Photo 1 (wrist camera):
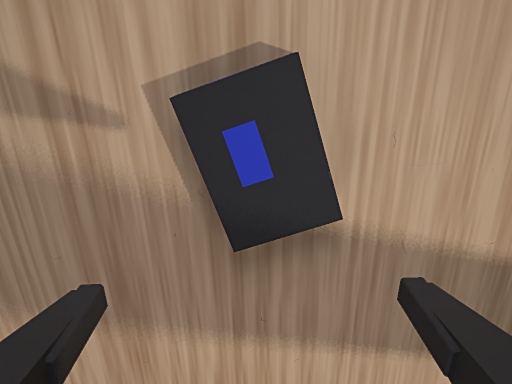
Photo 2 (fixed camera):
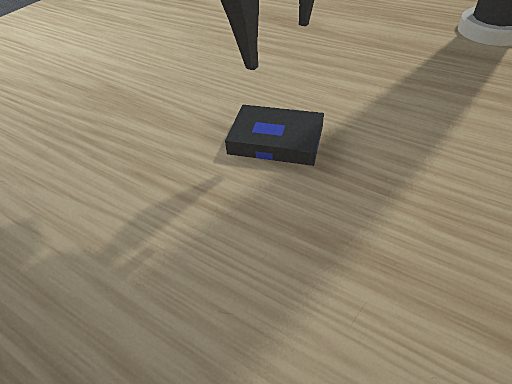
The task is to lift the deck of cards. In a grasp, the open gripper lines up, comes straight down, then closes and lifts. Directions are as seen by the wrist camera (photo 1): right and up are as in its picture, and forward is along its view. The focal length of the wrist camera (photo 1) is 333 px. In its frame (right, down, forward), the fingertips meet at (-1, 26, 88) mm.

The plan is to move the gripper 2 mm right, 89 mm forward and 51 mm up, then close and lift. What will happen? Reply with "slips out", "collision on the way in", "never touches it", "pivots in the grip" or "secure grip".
secure grip
